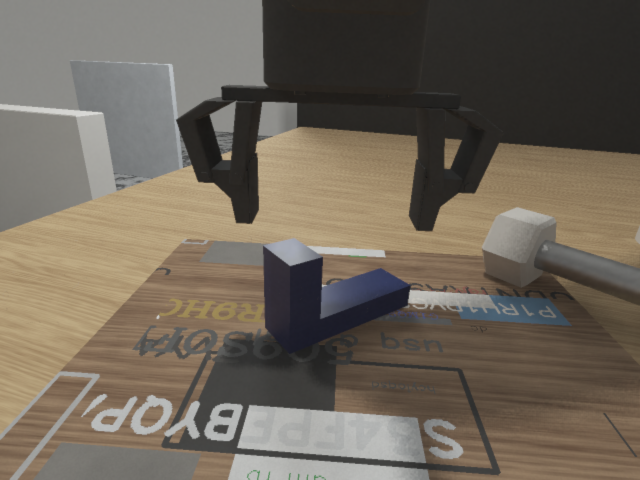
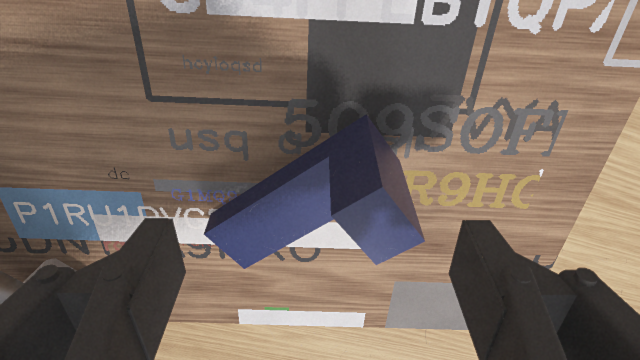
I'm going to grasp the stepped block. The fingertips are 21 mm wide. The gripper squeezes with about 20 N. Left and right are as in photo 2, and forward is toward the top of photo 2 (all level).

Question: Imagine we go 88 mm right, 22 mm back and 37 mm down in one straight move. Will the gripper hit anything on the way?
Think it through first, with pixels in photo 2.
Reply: Path of the gripper's tip: [317, 247] to [536, 222]
Height above the table: 85 mm to 47 mm
After 68 mm, a finger hits the stepped block at [369, 248].
Answer: Yes
